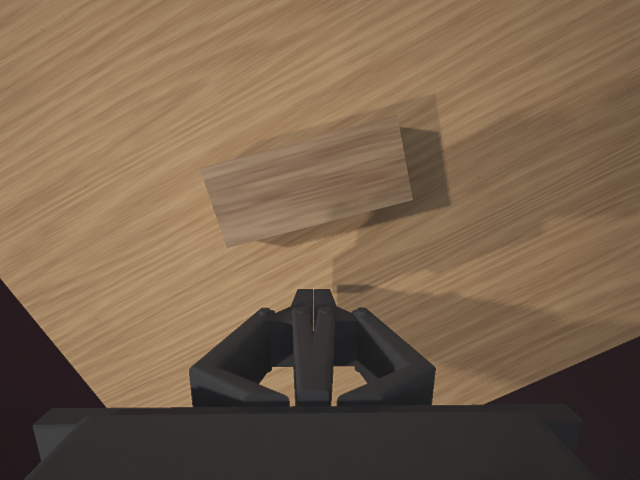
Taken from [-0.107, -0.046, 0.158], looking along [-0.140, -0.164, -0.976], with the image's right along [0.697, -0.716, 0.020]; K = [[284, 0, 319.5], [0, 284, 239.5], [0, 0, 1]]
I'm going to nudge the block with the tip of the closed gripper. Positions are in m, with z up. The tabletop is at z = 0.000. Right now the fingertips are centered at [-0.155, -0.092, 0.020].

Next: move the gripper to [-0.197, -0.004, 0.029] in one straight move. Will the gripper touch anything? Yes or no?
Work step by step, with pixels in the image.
Path of the gripper's tip: [313, 307] to [115, 254]
Height above the table: 0.020 m to 0.029 m
Nothing is in the way.
Answer: No

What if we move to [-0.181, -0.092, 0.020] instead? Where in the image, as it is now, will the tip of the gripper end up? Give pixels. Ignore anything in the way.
[281, 338]

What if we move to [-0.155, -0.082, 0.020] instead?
[299, 294]

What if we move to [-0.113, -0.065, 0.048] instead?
[337, 224]
